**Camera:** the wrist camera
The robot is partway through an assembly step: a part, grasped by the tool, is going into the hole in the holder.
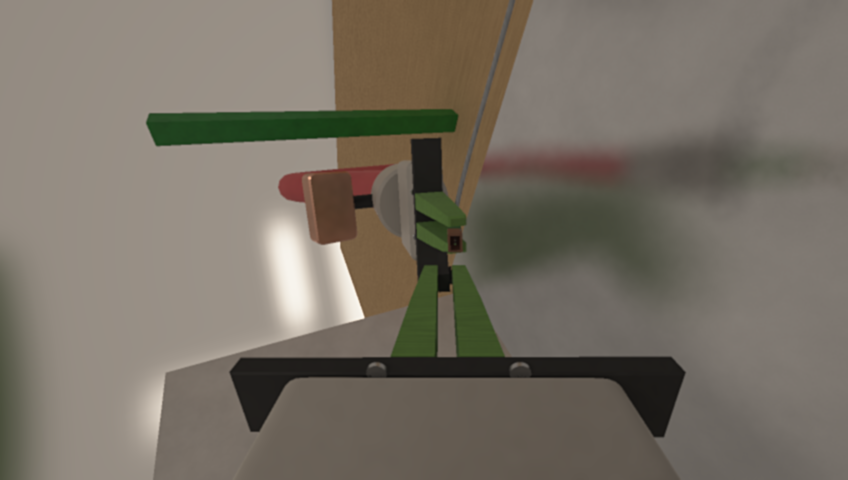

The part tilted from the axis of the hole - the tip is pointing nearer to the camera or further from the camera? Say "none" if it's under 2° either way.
nearer

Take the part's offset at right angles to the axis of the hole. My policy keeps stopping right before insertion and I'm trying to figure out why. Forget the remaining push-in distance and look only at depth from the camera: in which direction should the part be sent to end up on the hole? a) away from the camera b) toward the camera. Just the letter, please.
b

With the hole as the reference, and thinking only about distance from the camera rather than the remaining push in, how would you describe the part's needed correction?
Closer to the camera

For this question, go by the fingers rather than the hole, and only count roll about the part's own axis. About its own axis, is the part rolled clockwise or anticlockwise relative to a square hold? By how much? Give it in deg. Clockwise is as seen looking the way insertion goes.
anticlockwise, 3°

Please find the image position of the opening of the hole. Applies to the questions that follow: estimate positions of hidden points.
(455, 243)

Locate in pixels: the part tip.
(443, 257)

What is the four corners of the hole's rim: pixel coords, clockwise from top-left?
(450, 236), (460, 235), (460, 250), (450, 250)

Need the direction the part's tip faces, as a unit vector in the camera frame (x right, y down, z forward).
[0.05, -0.37, 0.93]

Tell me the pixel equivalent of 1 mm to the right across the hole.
2.0

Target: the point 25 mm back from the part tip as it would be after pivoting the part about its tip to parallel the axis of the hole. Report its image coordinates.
(443, 277)

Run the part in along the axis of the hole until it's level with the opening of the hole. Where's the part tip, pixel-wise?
(443, 253)
